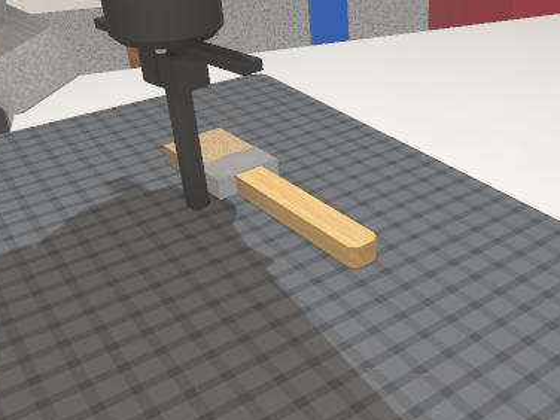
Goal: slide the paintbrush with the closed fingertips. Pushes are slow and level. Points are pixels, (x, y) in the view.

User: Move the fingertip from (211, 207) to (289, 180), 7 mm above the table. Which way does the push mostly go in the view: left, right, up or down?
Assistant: right

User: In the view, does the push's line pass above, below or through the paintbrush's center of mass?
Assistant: Below it

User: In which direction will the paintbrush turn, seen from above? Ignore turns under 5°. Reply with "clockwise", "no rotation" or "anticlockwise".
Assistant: anticlockwise
